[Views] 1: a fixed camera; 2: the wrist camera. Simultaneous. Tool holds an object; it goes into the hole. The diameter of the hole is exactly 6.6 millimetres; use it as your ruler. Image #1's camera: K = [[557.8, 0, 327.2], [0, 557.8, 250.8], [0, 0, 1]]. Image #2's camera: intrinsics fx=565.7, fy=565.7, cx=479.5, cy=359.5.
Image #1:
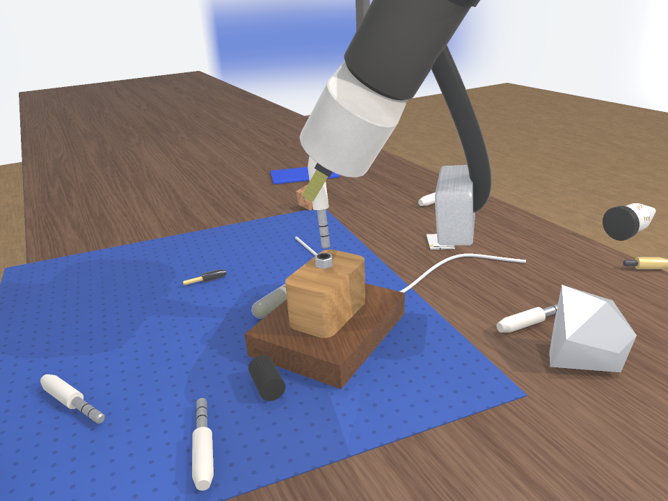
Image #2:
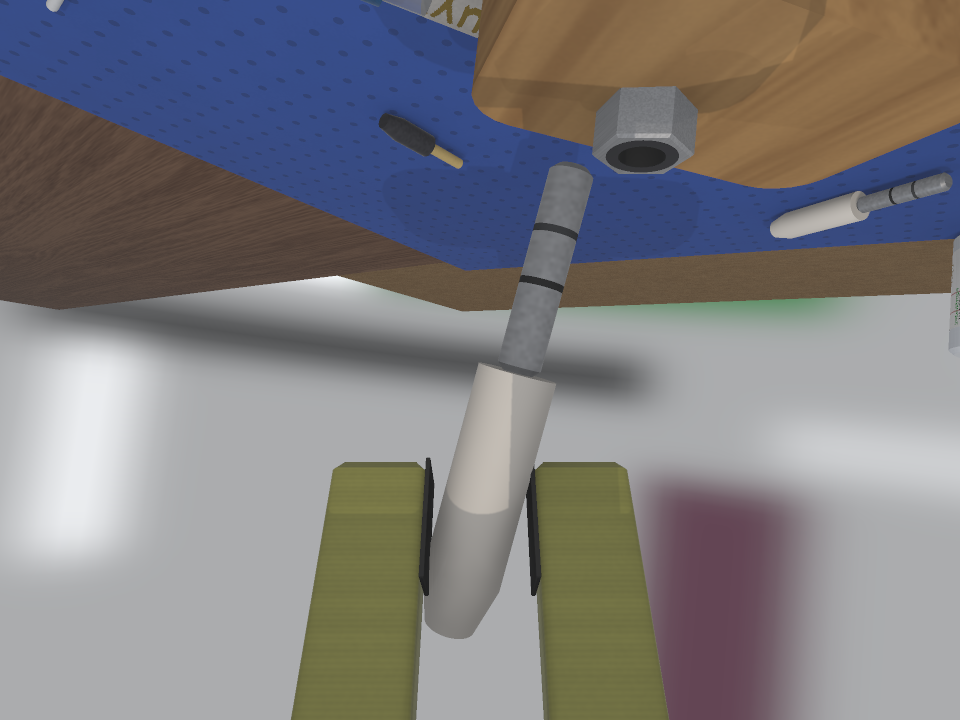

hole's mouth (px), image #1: (323, 256)
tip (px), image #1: (326, 247)
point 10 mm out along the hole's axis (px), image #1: (322, 243)
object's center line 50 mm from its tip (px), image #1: (317, 181)
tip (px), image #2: (572, 167)
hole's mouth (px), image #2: (641, 157)
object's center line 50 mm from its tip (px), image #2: (481, 506)
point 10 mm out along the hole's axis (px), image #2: (635, 226)
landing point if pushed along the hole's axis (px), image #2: (574, 151)
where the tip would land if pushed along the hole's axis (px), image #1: (326, 250)

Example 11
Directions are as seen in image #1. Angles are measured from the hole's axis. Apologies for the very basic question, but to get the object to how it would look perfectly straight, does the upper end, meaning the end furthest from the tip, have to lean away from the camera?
No

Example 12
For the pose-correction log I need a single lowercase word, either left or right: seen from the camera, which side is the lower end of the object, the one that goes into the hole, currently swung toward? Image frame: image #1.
right

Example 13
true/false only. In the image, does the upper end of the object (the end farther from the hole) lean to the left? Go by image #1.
true

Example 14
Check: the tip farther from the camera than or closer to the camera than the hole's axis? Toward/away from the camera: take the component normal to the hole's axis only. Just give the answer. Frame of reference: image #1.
farther

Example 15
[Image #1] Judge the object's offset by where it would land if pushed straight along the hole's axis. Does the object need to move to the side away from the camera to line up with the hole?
No

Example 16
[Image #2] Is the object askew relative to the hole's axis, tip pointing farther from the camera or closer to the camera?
closer

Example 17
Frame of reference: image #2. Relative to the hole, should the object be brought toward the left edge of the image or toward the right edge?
It should be brought toward the right edge.

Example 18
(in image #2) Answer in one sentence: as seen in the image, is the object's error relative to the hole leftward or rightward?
Its error is leftward.
